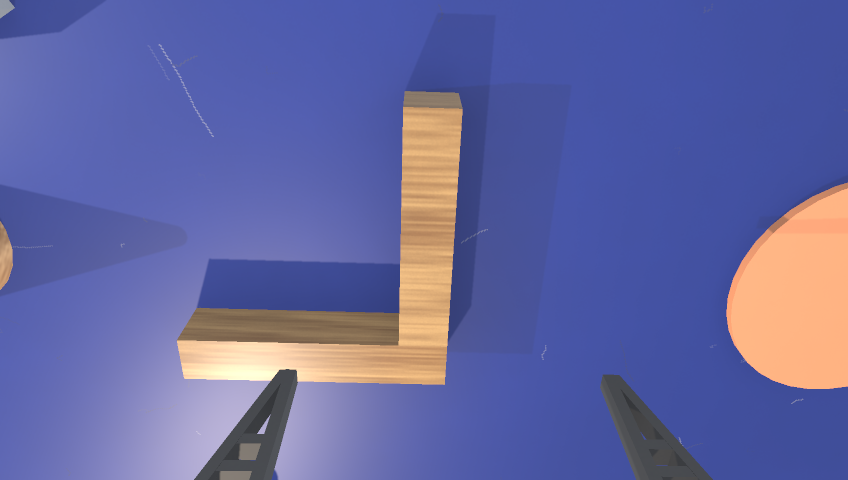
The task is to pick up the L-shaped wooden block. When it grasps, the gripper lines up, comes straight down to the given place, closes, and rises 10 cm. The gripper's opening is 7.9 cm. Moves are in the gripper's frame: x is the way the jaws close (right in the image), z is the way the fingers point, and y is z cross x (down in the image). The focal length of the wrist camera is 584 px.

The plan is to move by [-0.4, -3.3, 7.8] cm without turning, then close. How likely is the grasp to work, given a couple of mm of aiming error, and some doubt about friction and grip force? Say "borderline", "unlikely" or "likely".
likely

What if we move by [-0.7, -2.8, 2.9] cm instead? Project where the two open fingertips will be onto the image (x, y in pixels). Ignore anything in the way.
[283, 230] and [563, 235]

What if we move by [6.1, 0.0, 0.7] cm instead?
[528, 363] and [817, 368]

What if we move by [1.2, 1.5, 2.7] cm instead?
[354, 357] and [607, 361]

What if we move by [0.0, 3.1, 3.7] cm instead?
[324, 375] and [556, 378]

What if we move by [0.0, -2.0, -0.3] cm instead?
[289, 316] and [618, 322]
